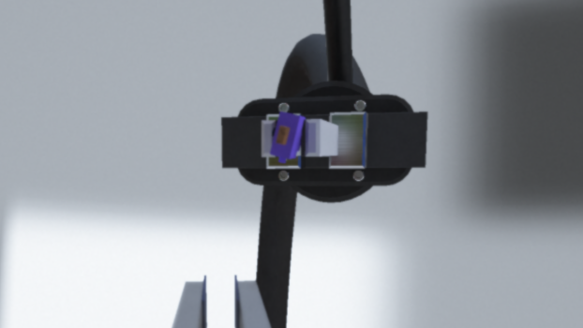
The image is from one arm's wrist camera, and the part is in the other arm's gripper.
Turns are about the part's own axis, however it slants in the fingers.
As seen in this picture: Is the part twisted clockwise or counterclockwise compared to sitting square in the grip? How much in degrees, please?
clockwise, 14°
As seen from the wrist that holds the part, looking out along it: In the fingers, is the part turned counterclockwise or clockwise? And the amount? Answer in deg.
counterclockwise, 14°
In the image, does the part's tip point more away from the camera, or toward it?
toward
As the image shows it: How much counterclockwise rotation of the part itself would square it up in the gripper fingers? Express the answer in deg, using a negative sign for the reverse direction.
14
